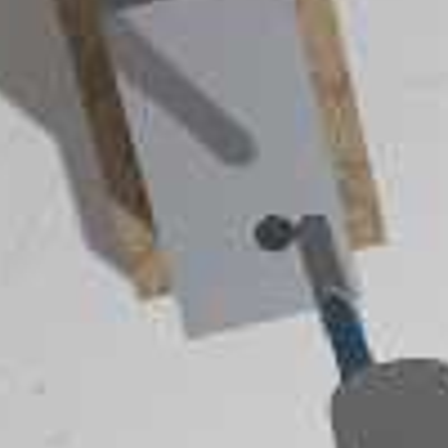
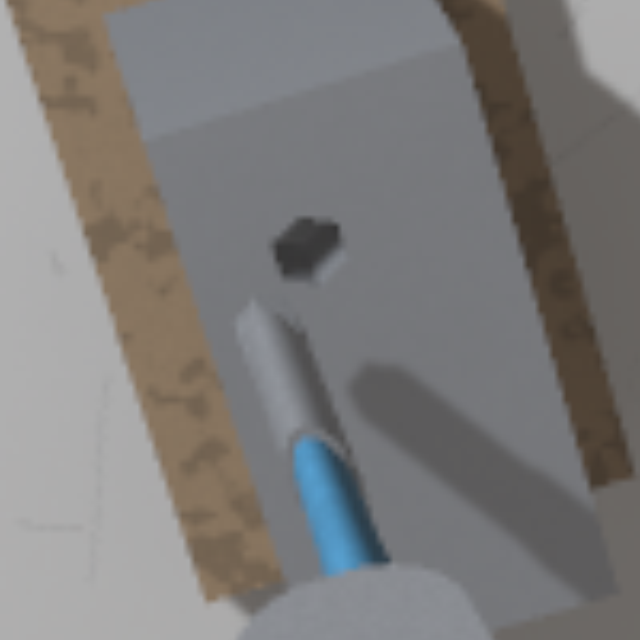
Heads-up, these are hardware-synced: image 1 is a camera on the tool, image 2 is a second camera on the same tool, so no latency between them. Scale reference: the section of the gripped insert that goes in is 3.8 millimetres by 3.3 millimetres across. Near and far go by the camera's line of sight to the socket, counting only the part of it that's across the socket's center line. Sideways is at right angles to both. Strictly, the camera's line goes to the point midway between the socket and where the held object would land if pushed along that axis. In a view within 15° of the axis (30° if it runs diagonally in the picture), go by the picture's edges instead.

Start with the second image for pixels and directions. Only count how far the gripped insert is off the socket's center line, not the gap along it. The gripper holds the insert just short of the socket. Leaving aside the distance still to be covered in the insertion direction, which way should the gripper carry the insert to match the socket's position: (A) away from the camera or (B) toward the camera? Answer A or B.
B

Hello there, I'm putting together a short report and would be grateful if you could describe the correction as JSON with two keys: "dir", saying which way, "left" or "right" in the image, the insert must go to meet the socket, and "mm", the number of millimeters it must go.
{"dir": "right", "mm": 4}

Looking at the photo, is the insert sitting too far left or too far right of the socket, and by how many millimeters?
Too far left, 4 mm
